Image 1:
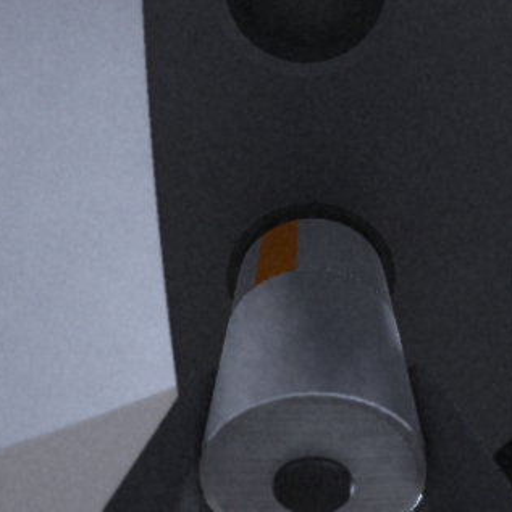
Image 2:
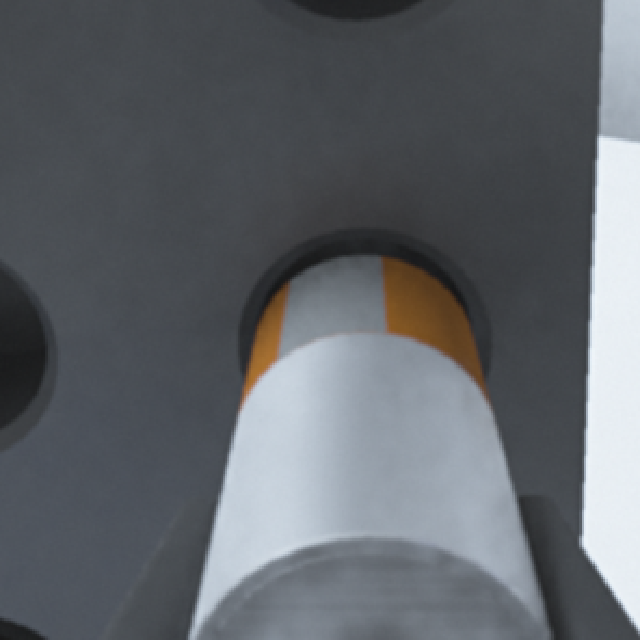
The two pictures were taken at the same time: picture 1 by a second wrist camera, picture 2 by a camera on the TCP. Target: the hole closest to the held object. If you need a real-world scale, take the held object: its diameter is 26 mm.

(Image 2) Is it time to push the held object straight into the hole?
Yes. It's lined up and straight, so slide it straight in.
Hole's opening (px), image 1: [311, 281]
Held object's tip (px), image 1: [311, 285]
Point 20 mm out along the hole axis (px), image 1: [311, 339]
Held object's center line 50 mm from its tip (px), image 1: [313, 483]
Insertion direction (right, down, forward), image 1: [0.03, -0.23, 0.97]
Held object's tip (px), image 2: [364, 357]
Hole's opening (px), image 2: [364, 348]
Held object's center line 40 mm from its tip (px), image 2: [369, 597]
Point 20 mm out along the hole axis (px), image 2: [366, 440]
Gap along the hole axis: 1.9 mm
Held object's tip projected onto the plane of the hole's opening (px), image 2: [363, 350]
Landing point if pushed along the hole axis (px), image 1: [311, 280]

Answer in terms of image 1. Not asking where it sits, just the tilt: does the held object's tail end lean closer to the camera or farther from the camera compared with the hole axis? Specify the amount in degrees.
0°

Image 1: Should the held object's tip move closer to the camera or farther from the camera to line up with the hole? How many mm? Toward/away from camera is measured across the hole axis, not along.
Farther, 0.3 mm
